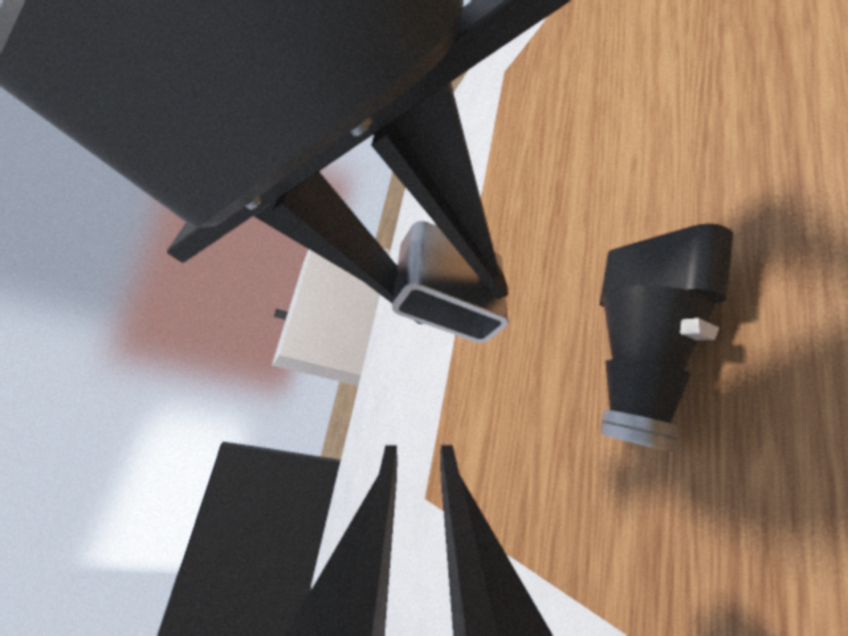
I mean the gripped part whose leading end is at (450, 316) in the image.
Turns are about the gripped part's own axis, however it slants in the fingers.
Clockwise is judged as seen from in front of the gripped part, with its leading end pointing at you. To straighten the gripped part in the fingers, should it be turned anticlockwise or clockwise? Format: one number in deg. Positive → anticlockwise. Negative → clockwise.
-30

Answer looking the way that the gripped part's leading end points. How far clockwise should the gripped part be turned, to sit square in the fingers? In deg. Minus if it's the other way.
-30
